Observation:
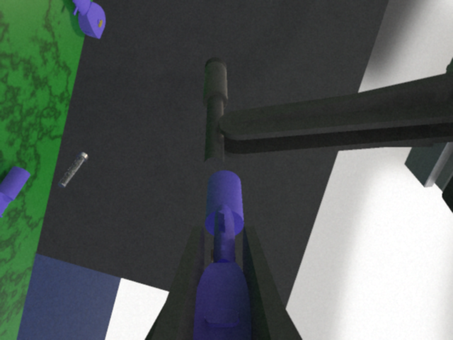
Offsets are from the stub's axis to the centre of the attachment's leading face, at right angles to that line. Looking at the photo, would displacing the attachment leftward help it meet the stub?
Yes
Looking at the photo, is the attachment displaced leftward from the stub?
No
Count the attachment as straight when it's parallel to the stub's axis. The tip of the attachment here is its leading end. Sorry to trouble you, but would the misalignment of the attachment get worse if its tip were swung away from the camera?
Yes
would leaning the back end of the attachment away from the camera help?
yes
